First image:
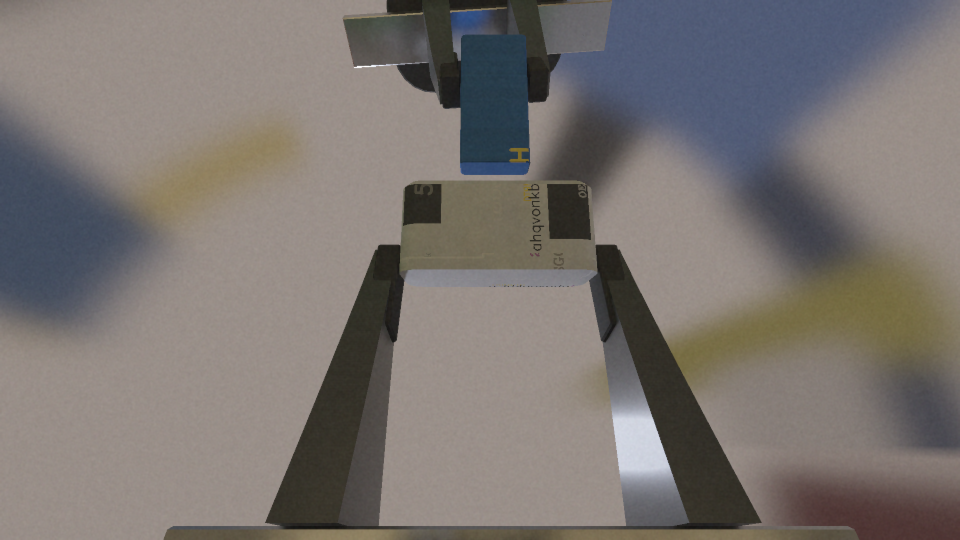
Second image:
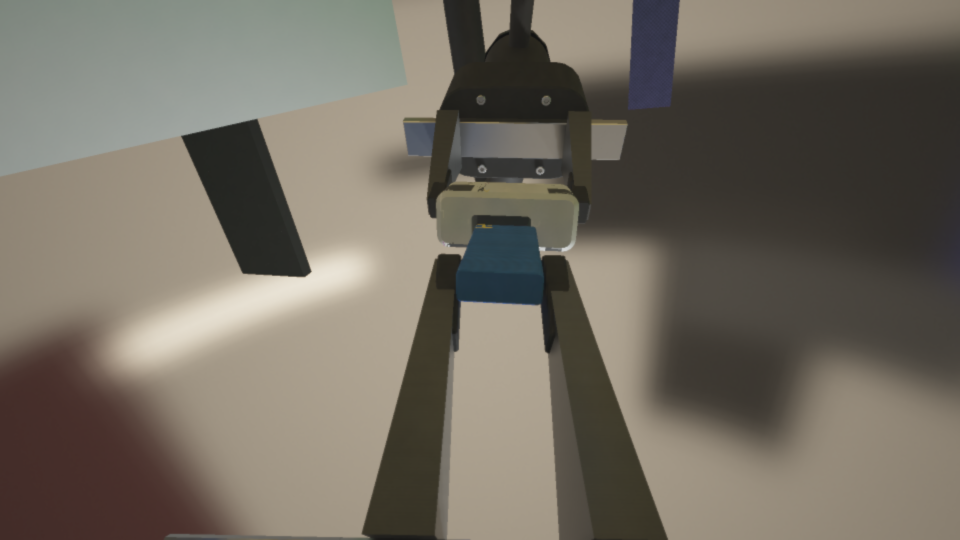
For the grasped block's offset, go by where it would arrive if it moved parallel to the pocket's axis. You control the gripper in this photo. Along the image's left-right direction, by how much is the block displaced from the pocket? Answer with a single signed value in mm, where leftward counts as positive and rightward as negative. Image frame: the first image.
+2.0 mm
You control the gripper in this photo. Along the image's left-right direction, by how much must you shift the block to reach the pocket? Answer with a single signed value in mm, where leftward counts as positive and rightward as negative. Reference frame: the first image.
-2.0 mm
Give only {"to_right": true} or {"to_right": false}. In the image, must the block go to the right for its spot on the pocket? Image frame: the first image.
{"to_right": true}
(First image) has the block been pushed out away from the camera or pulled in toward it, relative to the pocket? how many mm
pushed out away from the camera, 0.6 mm
